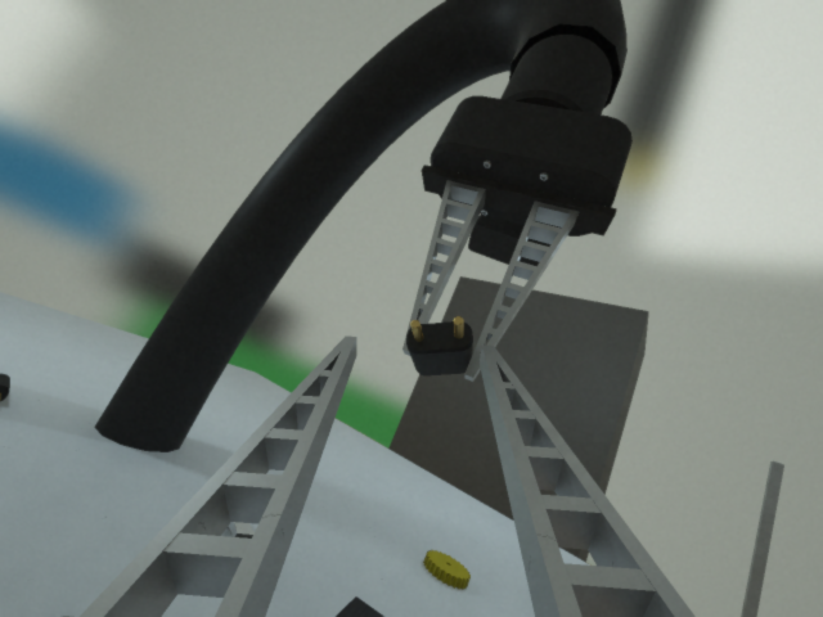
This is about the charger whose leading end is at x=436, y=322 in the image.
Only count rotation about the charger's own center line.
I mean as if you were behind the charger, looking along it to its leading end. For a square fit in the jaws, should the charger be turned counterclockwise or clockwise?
Counterclockwise
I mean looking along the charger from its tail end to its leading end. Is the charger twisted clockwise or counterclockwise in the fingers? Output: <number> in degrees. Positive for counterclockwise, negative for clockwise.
-27
